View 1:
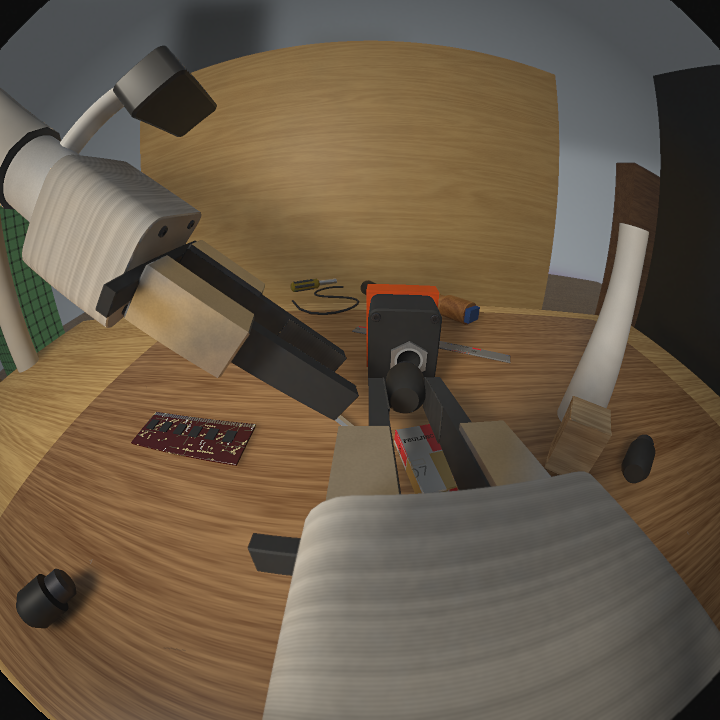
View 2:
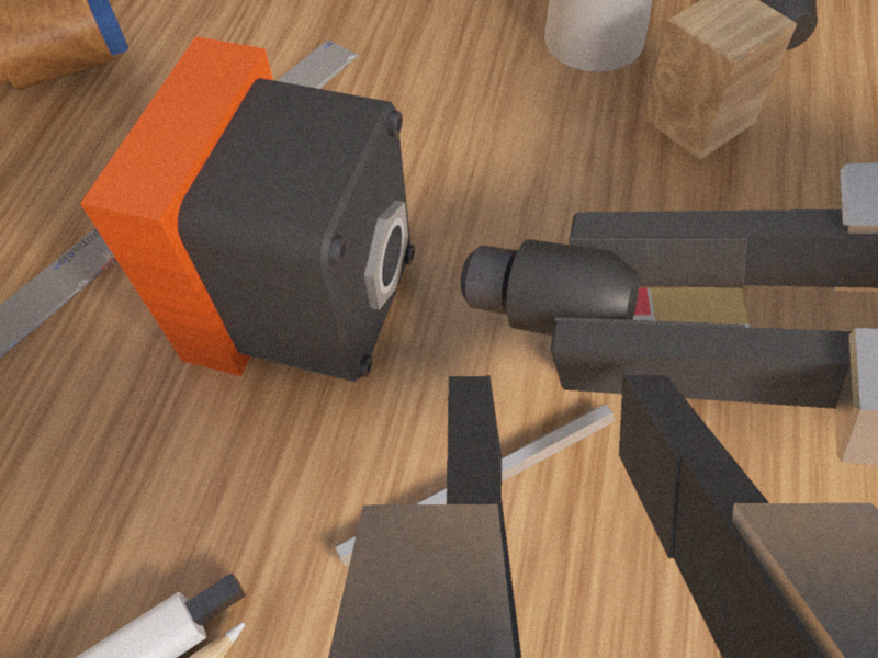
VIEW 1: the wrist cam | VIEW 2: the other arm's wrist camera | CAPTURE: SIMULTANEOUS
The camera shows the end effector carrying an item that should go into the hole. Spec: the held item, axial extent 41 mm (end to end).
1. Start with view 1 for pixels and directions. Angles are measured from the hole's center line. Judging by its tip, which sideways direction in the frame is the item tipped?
Right

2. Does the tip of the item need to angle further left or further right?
Further left

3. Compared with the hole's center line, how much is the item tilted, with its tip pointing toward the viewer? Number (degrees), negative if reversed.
-11

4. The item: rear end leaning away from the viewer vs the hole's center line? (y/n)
no

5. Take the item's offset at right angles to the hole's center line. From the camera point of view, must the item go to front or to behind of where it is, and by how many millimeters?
To behind, 5.3 mm

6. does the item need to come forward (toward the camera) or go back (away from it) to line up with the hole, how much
back, 5.3 mm

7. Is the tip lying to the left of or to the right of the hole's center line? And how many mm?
3.2 mm left

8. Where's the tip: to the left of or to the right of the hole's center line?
left
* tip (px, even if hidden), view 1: x=405, y=371
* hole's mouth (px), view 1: x=408, y=361
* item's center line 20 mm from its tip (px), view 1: x=405, y=384
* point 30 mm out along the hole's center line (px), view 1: x=411, y=385
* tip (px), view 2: x=468, y=275
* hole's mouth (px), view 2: x=392, y=256
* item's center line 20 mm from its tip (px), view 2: x=545, y=288
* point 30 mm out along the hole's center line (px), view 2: x=502, y=280
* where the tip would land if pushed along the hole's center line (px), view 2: x=385, y=257
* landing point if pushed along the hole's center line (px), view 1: x=403, y=355
